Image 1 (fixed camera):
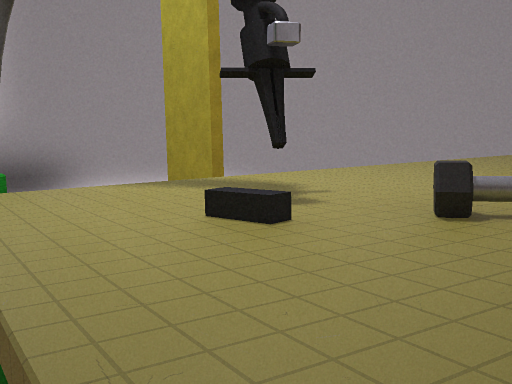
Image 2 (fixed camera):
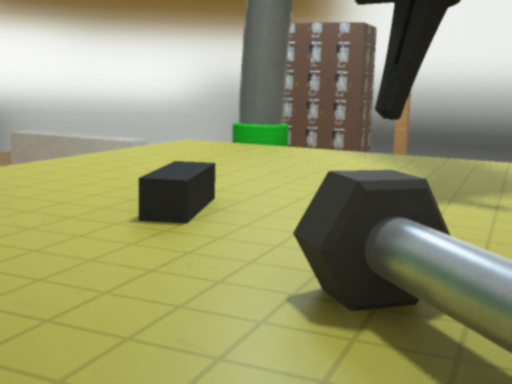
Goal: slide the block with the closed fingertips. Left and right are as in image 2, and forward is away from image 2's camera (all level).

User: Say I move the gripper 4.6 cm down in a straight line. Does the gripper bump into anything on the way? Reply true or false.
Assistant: false
